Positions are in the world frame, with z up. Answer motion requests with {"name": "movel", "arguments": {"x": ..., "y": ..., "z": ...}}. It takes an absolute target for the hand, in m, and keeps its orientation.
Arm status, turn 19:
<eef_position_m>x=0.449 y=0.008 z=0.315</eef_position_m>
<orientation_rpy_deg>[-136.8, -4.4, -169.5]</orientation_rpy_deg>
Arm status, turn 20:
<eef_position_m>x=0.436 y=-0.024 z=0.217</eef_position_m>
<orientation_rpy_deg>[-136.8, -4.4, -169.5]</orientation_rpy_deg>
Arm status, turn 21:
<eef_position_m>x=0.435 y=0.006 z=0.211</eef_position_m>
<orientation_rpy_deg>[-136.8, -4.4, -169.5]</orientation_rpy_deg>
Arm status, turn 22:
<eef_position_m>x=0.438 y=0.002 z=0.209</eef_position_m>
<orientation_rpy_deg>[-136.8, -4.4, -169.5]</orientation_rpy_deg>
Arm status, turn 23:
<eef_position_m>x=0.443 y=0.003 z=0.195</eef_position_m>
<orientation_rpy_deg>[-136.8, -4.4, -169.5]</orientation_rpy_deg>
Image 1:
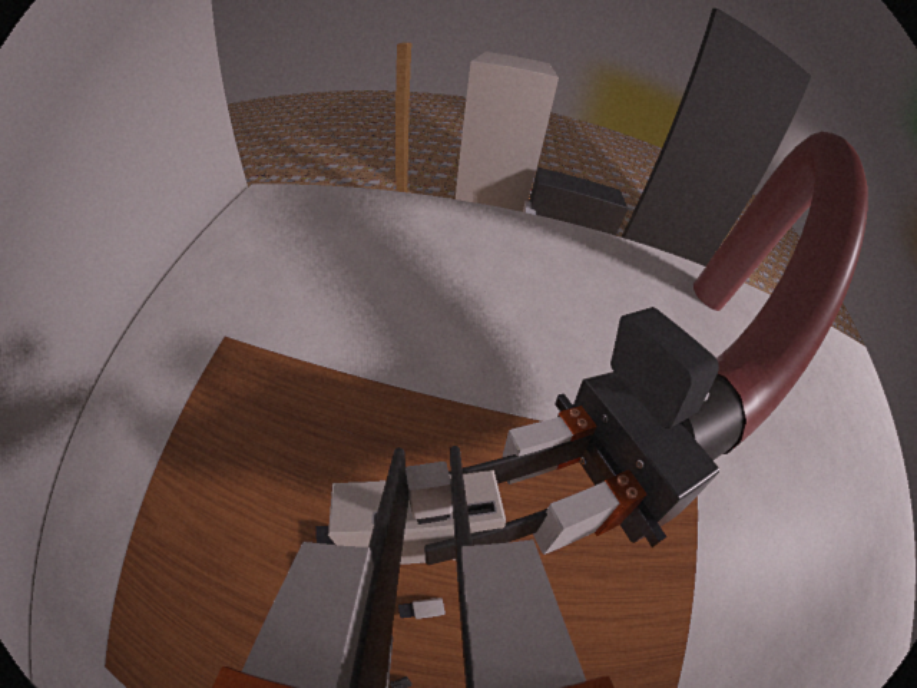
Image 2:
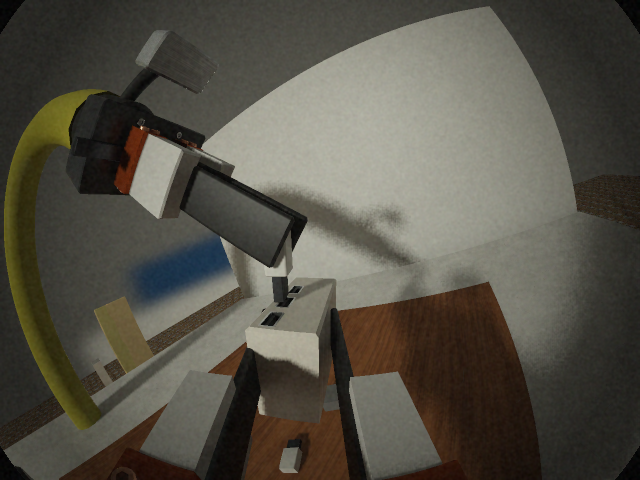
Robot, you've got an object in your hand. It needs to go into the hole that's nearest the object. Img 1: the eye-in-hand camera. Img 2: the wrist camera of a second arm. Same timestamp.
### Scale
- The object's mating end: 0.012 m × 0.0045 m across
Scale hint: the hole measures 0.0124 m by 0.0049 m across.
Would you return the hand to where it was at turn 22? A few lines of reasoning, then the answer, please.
Now at x=0.443 y=0.003 z=0.195
Move by x=-0.005 y=-0.001 z=0.014
x: 0.443 - 0.005 = 0.438
y: 0.003 - 0.001 = 0.002
z: 0.195 + 0.014 = 0.209
Answer: {"name": "movel", "arguments": {"x": 0.438, "y": 0.002, "z": 0.209}}
